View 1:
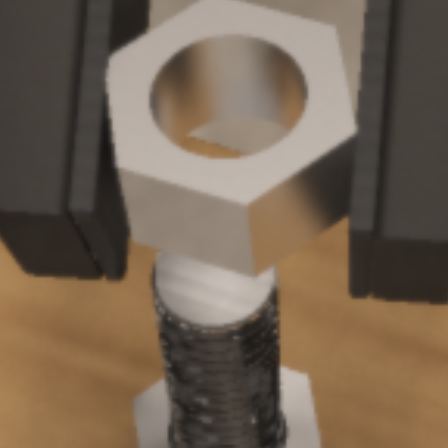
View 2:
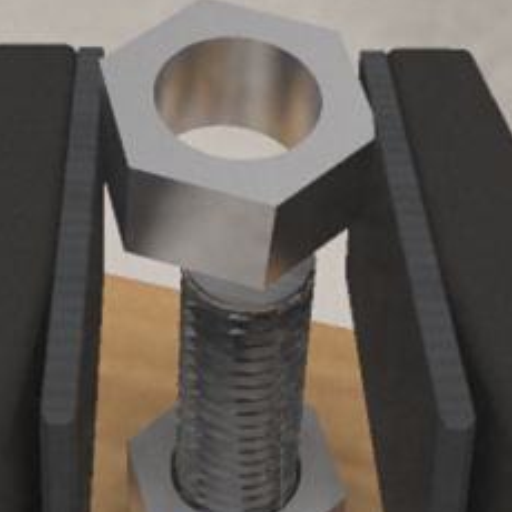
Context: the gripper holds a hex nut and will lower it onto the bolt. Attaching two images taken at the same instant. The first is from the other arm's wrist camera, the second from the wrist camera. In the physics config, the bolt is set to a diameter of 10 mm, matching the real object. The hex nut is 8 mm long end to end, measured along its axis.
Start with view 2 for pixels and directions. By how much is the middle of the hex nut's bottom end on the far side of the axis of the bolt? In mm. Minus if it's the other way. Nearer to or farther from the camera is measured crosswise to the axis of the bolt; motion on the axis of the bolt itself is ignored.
-2.4
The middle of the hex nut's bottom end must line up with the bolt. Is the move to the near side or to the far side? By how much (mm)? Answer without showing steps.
Far side, 2.4 mm
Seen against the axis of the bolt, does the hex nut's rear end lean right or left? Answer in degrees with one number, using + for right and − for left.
2.9
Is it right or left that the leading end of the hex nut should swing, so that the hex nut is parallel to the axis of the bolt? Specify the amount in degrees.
Right, 2.9 degrees
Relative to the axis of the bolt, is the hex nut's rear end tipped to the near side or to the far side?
Near side
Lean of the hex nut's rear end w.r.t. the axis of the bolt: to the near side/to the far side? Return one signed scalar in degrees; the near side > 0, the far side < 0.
2.4
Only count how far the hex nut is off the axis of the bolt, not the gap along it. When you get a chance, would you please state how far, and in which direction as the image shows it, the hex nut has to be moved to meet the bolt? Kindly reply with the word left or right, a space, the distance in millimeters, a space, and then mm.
right 1.8 mm
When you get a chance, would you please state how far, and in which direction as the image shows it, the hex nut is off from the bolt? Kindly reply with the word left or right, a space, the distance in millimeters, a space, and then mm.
left 1.8 mm
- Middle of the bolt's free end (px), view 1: x=214, y=273
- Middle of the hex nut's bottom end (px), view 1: x=238, y=175
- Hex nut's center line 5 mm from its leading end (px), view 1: x=232, y=129
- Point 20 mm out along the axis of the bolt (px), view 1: x=200, y=107
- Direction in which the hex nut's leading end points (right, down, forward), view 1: [0.05, 0.44, 0.90]
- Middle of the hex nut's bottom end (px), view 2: x=227, y=185
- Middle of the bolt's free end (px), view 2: x=248, y=255
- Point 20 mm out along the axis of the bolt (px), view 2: x=262, y=45
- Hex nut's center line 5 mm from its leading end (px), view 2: x=233, y=134
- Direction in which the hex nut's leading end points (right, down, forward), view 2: [-0.06, 0.64, 0.76]
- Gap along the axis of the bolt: 9.6 mm
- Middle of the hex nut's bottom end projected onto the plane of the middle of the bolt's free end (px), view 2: x=222, y=279
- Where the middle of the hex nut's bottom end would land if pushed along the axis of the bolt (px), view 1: x=242, y=250
